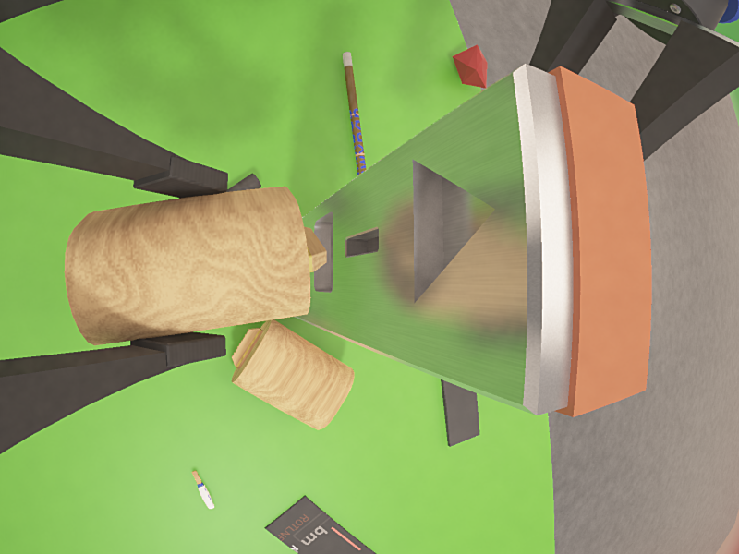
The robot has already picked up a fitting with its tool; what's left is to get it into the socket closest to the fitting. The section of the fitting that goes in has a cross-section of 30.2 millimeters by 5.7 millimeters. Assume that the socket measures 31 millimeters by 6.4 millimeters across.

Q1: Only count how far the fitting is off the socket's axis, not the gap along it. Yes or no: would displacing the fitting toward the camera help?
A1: Yes

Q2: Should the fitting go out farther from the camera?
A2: No

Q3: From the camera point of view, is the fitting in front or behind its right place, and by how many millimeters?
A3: Behind, 6.2 mm

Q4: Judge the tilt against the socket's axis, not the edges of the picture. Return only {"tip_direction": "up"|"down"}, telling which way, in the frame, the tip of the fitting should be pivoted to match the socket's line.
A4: {"tip_direction": "down"}

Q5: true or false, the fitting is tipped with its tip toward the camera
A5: true

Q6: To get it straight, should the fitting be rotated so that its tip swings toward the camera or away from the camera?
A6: Away from the camera

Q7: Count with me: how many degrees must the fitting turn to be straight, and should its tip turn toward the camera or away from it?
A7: 2 degrees, away from the camera.
